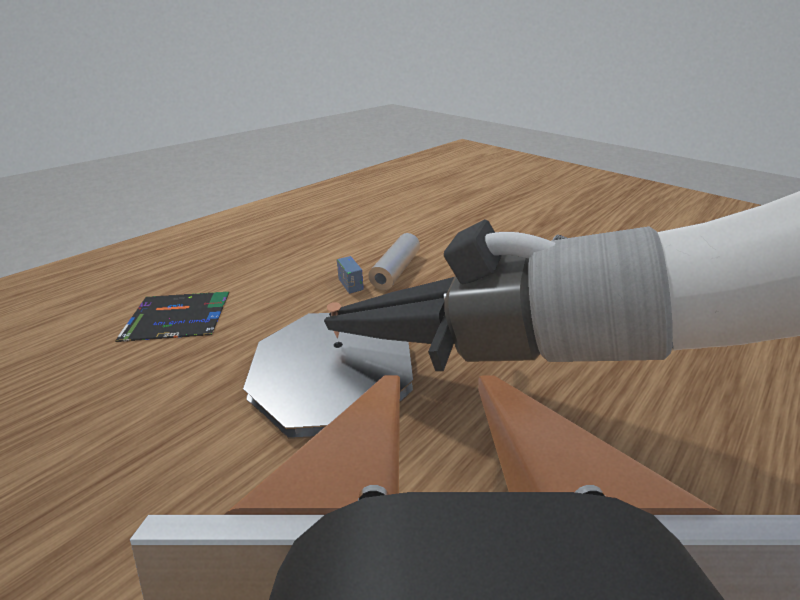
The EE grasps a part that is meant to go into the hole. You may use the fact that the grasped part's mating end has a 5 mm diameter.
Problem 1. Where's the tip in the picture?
(337, 338)
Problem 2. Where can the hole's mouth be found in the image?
(338, 344)
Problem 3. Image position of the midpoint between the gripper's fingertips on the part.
(329, 319)
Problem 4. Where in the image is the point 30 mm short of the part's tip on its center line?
(334, 309)
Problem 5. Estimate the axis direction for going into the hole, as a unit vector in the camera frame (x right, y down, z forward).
[0.00, 0.83, 0.56]
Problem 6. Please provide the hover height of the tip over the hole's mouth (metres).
0.0064 m
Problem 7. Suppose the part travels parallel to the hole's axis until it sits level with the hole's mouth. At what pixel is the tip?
(338, 344)
